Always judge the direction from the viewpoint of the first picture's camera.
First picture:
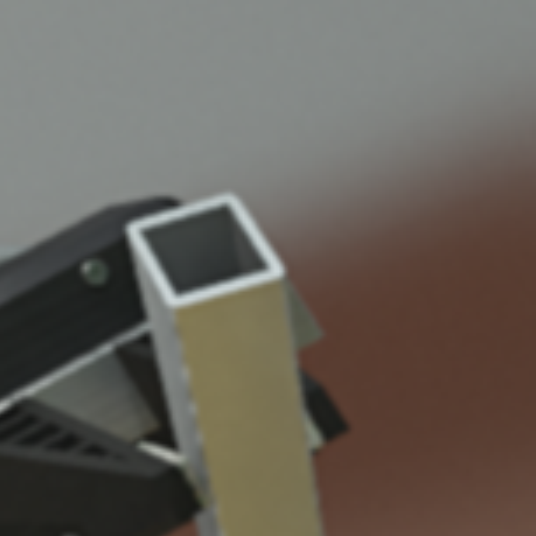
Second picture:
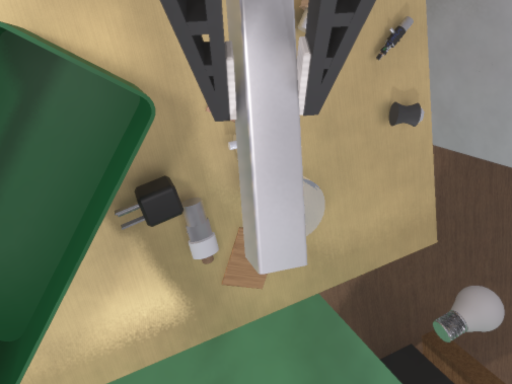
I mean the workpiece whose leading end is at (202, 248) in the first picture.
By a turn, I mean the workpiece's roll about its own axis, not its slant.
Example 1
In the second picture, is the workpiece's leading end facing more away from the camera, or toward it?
away
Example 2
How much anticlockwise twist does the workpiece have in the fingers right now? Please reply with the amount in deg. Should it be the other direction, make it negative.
-14
